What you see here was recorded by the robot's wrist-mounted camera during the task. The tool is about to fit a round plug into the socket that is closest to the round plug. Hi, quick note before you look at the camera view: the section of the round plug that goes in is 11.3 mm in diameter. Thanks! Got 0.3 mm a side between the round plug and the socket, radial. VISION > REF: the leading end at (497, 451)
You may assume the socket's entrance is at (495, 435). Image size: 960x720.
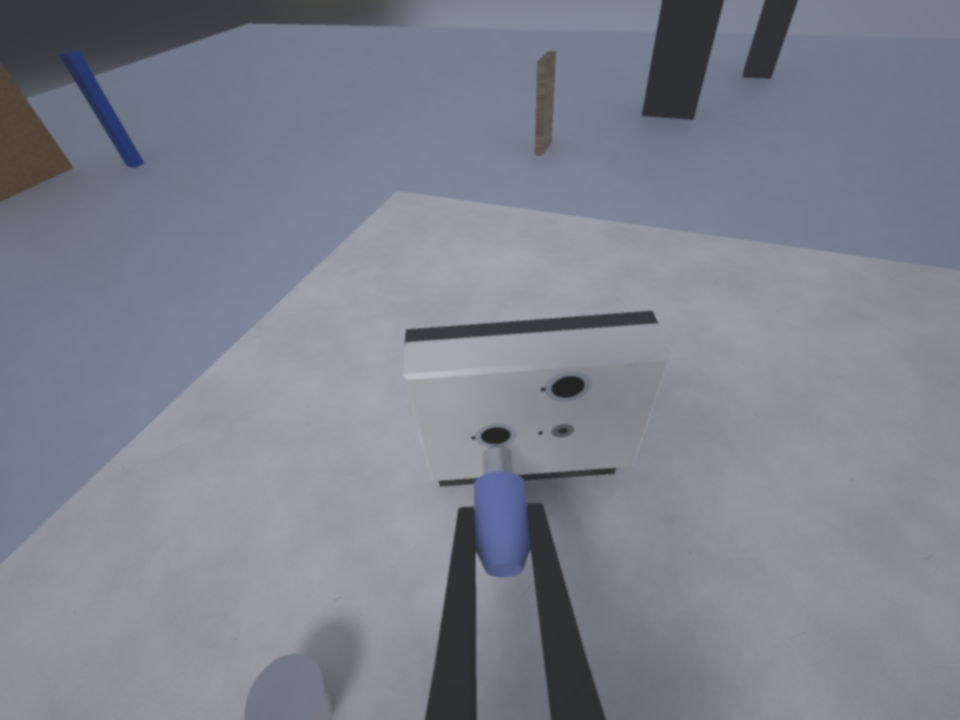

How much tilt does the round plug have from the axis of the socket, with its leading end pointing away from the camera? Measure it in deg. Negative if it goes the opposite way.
0
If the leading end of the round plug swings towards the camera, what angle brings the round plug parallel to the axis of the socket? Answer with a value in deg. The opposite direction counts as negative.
0
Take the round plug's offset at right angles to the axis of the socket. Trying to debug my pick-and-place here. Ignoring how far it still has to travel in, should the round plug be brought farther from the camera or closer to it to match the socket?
Farther
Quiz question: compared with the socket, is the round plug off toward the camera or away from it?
Toward it
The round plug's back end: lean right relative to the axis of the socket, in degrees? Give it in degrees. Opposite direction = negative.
-1
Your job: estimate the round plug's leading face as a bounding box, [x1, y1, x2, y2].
[486, 445, 507, 456]
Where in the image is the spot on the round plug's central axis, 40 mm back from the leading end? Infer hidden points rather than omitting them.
(503, 558)
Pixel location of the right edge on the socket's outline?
(510, 434)
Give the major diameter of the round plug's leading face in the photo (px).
21 px
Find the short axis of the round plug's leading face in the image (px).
11 px
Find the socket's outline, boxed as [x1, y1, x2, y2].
[480, 426, 510, 444]
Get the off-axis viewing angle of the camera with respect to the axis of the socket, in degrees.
55°
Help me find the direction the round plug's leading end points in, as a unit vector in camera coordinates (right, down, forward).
[-0.03, -0.72, 0.69]
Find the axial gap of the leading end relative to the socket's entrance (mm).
7.9 mm
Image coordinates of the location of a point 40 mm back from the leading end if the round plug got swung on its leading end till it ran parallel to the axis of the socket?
(506, 558)
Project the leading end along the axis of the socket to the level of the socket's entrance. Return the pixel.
(495, 434)
